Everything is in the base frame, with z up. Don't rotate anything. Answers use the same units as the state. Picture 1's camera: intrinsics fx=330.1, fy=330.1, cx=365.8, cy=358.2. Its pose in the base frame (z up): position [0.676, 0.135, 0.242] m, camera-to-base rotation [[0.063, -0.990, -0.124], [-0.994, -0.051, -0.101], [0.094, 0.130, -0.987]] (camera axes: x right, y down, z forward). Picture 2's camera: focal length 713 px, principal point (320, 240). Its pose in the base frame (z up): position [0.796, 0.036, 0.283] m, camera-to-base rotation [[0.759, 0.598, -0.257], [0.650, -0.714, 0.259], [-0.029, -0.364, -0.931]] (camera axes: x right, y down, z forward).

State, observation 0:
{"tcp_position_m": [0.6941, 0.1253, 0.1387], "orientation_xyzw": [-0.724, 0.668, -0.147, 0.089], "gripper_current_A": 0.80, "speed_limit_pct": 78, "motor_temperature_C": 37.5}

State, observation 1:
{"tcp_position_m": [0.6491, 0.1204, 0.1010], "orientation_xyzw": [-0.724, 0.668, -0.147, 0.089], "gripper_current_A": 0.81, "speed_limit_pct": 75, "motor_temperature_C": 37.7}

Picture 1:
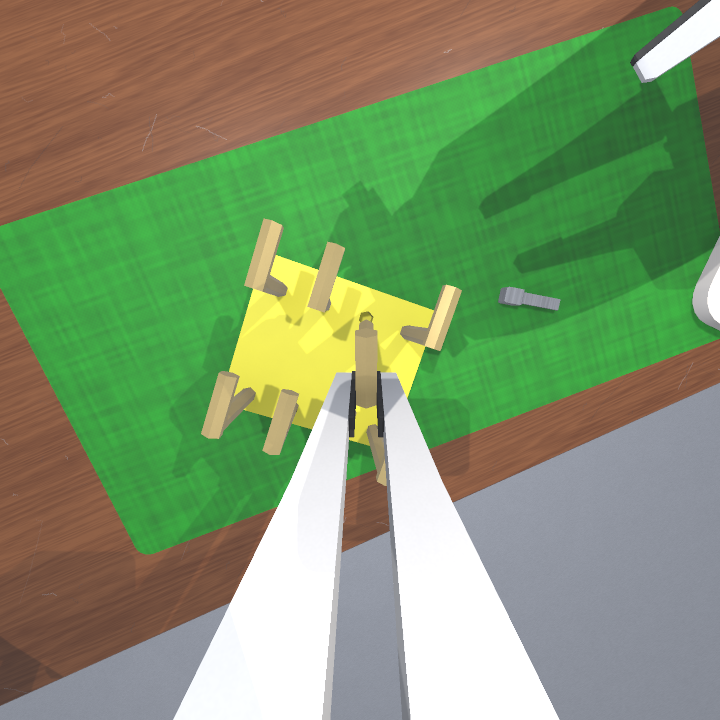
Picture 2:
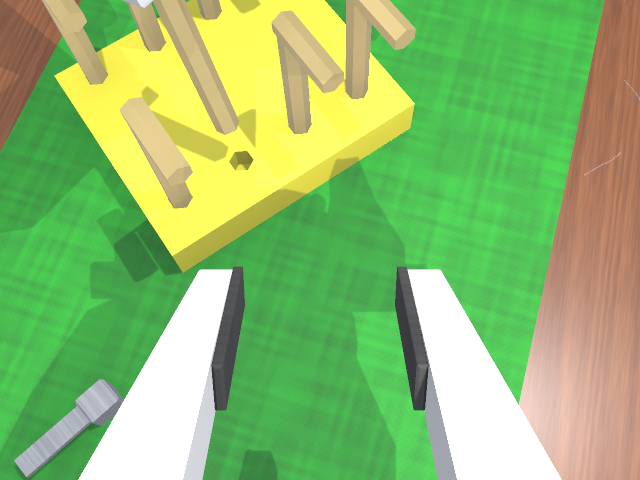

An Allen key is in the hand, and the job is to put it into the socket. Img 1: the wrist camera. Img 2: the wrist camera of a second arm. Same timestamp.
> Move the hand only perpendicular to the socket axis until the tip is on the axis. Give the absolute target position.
[0.6538, 0.1189, 0.1010]
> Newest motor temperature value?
37.7 C
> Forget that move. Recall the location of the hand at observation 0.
[0.6941, 0.1253, 0.1387]
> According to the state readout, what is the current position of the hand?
[0.6491, 0.1204, 0.1010]
